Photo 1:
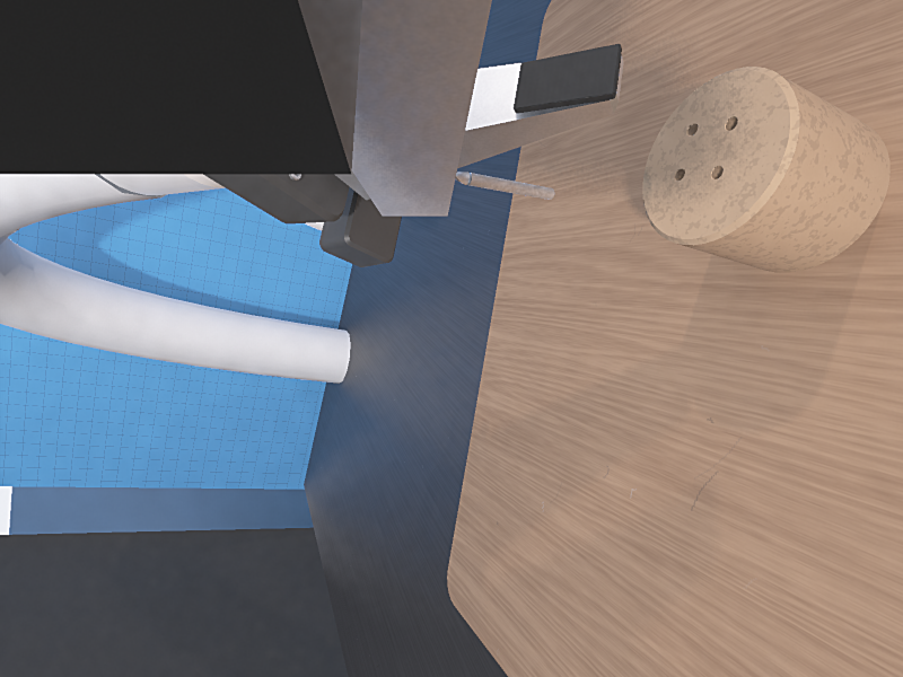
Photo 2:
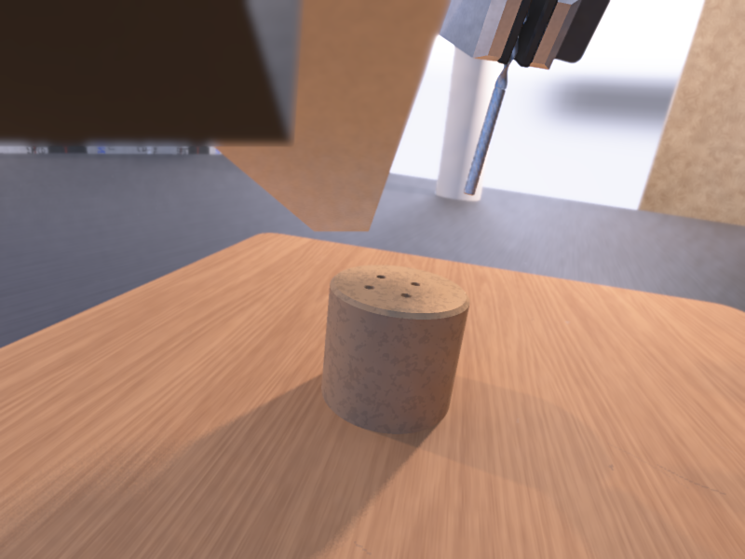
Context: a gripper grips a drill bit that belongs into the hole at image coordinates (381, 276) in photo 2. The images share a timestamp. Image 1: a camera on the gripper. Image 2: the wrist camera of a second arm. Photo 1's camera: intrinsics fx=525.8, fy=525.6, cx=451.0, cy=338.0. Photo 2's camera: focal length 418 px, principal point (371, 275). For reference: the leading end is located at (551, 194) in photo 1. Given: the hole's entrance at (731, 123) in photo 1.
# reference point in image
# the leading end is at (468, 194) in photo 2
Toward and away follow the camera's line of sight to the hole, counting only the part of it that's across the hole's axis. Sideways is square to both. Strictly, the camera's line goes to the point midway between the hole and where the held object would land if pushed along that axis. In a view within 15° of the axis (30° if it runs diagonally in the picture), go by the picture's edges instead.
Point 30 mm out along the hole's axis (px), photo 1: (644, 82)
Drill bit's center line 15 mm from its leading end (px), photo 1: (504, 185)
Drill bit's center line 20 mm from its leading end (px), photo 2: (492, 113)
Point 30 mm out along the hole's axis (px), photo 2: (391, 188)
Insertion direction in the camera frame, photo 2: [-0.11, 0.94, 0.32]
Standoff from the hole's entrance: 34.0 mm
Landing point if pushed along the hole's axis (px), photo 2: (446, 314)
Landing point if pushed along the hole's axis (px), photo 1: (644, 223)
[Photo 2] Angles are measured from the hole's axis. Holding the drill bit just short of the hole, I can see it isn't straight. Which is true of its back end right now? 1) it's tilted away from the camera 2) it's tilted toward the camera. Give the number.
1
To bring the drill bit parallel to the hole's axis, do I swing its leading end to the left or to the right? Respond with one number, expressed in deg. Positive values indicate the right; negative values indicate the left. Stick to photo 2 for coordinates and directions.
6
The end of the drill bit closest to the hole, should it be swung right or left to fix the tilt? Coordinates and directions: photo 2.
It should be swung right.
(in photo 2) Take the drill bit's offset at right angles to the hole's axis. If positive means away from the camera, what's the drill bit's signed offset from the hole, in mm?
-24.8 mm
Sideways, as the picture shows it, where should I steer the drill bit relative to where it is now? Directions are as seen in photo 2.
Further left
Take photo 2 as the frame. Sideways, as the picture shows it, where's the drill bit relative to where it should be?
Too far right
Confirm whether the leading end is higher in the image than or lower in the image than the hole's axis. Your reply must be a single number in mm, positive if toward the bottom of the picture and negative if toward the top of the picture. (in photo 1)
30.9
